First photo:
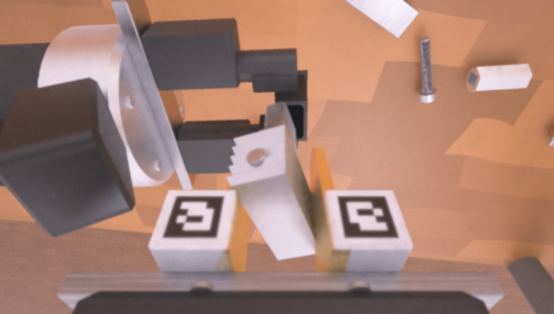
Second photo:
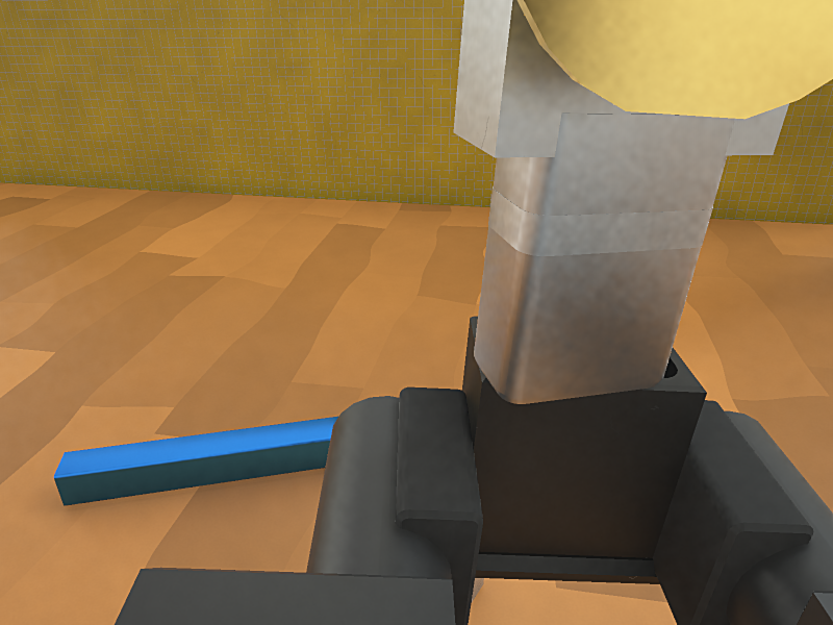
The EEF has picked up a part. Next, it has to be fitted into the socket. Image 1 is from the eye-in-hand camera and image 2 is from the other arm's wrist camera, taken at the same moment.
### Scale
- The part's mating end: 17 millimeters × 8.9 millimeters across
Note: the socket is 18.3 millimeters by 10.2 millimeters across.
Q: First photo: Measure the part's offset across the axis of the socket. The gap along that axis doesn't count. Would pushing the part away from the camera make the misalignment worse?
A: No
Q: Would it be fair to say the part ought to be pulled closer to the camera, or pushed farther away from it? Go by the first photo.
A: pushed
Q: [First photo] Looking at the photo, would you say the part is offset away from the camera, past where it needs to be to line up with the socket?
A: No
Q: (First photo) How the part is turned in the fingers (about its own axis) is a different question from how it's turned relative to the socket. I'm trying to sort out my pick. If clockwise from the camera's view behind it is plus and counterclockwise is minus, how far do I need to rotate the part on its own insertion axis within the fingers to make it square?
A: 18°
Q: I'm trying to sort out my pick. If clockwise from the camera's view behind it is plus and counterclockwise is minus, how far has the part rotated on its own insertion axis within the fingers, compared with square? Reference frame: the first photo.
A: -18°
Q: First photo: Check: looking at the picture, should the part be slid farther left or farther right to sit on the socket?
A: Farther right
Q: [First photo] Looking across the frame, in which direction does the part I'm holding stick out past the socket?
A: To the left.
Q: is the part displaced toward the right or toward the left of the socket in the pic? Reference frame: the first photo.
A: toward the left
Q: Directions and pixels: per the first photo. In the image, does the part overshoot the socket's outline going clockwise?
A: No.
